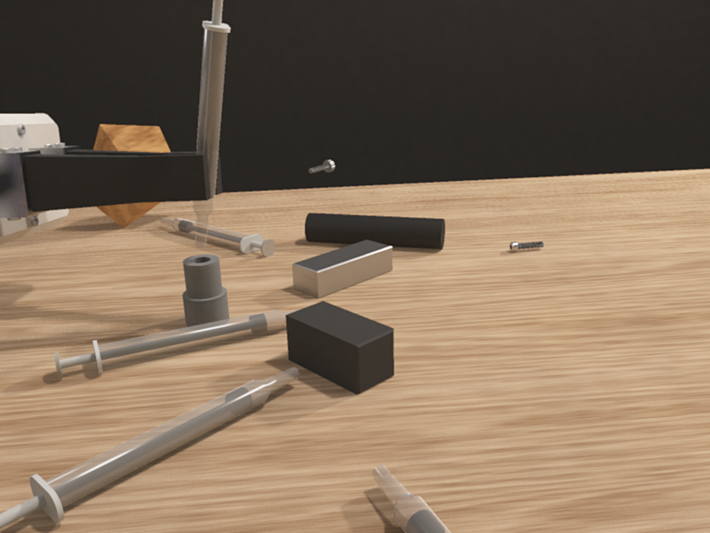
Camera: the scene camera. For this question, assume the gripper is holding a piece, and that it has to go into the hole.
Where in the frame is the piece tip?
(200,245)
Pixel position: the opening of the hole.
(201,260)
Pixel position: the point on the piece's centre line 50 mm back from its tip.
(208,138)
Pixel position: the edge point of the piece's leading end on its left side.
(195,245)
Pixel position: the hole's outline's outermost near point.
(201,262)
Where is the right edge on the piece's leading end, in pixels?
(205,245)
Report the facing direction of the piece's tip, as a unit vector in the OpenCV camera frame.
[-0.16, 0.90, 0.41]
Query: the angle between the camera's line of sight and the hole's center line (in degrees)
72°
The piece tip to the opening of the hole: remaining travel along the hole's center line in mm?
7.3 mm
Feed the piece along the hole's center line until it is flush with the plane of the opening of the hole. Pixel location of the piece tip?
(202,260)
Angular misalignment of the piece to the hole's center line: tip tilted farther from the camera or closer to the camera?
farther
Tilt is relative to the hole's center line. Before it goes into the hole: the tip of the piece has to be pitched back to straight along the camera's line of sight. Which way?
Toward the lens
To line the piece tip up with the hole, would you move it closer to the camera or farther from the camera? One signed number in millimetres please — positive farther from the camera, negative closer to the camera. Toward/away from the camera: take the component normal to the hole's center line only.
1.1
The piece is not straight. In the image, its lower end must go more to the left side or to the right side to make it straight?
right
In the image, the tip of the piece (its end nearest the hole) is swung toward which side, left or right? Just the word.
left
